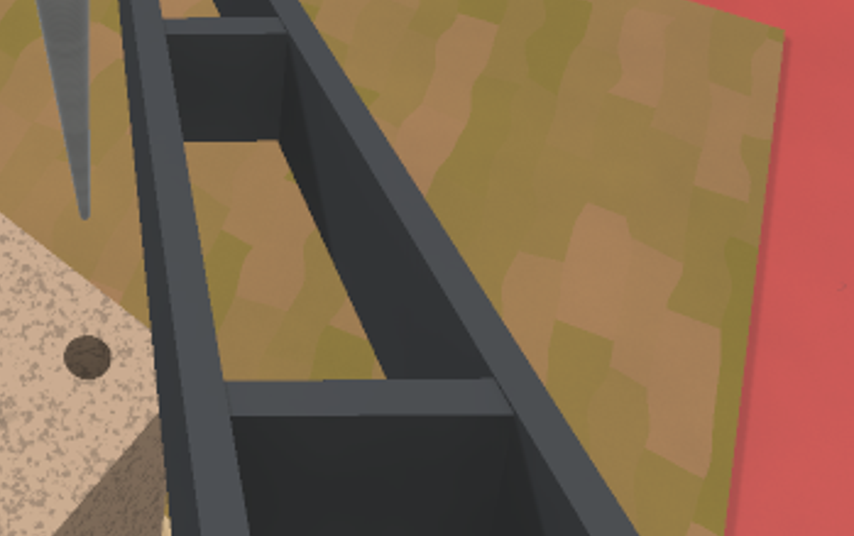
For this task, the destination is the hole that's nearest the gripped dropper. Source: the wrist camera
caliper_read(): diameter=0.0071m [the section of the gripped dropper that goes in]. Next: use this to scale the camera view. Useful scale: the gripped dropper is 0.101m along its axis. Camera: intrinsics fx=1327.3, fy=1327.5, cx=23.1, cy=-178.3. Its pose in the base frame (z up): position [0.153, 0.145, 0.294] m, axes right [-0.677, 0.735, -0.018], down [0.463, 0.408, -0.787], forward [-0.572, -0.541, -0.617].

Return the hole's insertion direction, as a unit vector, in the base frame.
[0.00, 0.00, -1.00]
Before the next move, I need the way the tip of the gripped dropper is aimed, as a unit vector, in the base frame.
[-0.05, 0.05, -1.00]
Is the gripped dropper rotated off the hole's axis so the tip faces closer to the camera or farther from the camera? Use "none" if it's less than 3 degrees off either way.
none
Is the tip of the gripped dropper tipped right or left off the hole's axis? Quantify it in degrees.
Right, 4 degrees
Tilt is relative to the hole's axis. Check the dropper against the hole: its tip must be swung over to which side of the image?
Left
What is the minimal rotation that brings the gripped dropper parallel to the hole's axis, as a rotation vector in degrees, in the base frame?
[-3, -3, 0]
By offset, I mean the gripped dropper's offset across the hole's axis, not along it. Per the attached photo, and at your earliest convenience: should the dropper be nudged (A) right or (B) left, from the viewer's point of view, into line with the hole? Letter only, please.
A
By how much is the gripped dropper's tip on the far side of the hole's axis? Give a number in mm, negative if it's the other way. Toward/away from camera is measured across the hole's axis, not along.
-2
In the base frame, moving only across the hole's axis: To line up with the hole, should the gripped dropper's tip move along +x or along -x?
-x
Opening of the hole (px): (87, 357)
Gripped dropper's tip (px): (84, 215)
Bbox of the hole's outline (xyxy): [63, 335, 111, 379]
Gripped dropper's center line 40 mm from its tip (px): (64, 17)
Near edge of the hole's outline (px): (87, 379)
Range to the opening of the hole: 23.0 cm
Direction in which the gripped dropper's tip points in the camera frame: [0.09, 0.78, 0.62]
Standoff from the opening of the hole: 41 mm
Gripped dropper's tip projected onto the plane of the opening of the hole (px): (82, 371)
